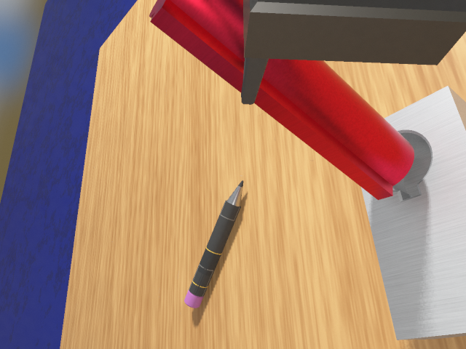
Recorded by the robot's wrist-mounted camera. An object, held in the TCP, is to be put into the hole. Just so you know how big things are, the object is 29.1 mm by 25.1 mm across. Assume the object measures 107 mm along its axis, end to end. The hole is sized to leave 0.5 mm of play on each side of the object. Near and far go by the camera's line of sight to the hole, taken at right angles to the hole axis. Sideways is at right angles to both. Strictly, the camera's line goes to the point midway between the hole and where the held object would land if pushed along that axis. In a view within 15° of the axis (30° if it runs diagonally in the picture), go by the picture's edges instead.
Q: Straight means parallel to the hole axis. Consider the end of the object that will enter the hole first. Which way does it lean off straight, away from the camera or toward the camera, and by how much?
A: Toward the camera, 13°
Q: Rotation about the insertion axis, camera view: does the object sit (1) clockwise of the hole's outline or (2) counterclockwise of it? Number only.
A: 1
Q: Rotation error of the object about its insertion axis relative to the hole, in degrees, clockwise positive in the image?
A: +5
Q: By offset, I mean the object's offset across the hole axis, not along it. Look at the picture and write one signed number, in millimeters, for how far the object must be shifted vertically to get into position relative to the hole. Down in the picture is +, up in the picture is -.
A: -4 mm
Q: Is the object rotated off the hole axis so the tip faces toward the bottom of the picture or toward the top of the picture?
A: down
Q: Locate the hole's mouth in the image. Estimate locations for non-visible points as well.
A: (399, 160)
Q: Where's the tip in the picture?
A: (385, 164)
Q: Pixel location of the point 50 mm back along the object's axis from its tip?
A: (304, 94)
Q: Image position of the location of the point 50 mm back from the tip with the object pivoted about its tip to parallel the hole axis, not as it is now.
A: (309, 124)
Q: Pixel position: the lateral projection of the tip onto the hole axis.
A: (387, 153)
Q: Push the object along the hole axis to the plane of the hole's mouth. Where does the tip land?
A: (397, 170)
